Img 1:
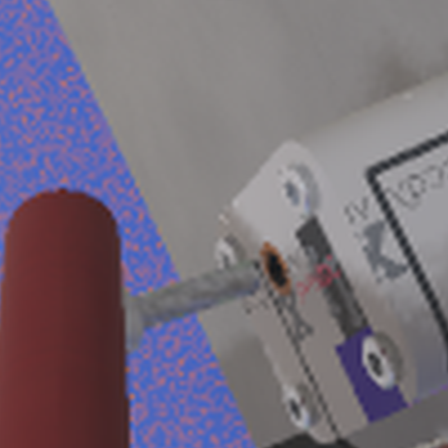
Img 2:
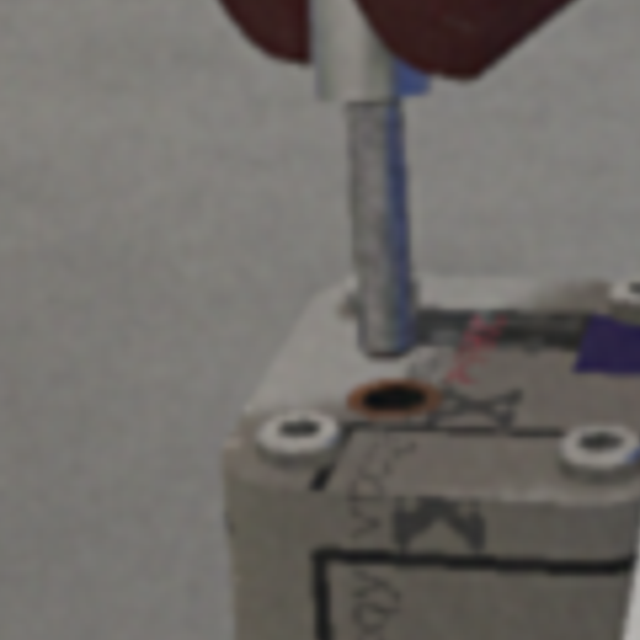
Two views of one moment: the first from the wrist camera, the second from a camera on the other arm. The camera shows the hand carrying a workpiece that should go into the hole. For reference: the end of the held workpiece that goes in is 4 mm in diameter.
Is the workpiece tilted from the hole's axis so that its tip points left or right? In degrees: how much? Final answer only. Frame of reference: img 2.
0°
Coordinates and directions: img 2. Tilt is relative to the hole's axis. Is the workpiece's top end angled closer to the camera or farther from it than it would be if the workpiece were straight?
It's angled farther from the camera.
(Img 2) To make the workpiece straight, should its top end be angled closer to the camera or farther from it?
It should be angled closer to the camera.
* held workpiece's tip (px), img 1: (253, 275)
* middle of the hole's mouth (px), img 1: (276, 269)
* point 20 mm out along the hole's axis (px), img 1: (125, 334)
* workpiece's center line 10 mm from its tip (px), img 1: (183, 298)
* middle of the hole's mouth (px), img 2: (394, 398)
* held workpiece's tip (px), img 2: (387, 356)
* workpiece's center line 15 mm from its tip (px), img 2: (375, 139)
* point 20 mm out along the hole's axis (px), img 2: (380, 122)
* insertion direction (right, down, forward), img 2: [0.04, 0.92, 0.38]
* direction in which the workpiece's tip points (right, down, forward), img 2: [0.05, 0.98, 0.17]
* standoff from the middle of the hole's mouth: 3.0 mm
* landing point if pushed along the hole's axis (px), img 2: (389, 396)
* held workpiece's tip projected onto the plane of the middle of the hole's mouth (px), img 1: (275, 265)
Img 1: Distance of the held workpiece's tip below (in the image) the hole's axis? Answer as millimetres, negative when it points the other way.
-0.4
